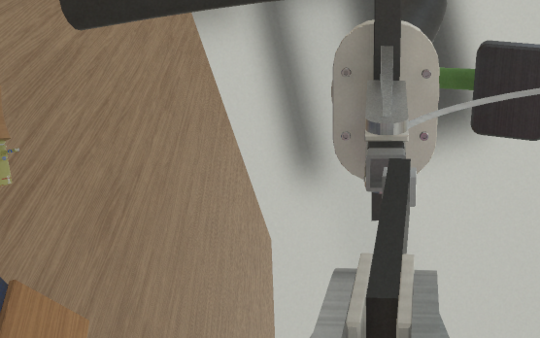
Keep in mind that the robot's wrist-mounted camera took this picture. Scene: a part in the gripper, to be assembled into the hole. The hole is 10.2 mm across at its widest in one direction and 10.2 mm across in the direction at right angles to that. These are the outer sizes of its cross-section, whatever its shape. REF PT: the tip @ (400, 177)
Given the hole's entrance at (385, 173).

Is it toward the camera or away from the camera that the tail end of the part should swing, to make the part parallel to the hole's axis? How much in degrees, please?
Toward, 5°

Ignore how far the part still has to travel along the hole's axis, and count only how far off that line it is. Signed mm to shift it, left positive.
5 mm

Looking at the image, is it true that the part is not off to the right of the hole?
No

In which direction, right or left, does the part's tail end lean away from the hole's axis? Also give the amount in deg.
Left, 6°

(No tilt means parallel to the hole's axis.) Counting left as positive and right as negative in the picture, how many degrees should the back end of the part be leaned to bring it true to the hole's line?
-6°

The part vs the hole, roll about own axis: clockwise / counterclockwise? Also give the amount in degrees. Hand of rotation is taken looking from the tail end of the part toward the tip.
Counterclockwise, 1°

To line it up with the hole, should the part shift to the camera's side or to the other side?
the other side

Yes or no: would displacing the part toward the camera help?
No

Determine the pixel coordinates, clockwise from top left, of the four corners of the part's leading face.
(389, 166), (412, 167), (411, 187), (389, 186)

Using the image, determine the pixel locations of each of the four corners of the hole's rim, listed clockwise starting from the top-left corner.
(370, 158), (401, 158), (400, 187), (369, 188)

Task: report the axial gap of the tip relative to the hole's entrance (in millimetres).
12 mm

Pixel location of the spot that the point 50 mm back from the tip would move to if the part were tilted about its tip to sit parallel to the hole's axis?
(409, 287)

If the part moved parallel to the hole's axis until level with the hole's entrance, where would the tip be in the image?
(399, 161)
